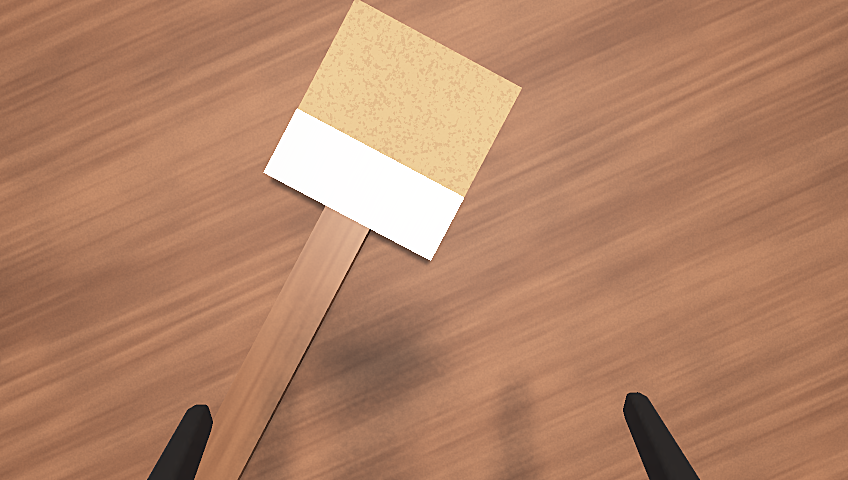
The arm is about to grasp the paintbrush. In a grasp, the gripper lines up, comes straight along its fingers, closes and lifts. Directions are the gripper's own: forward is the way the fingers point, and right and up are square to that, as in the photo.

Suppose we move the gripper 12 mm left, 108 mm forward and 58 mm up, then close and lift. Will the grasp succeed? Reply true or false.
false
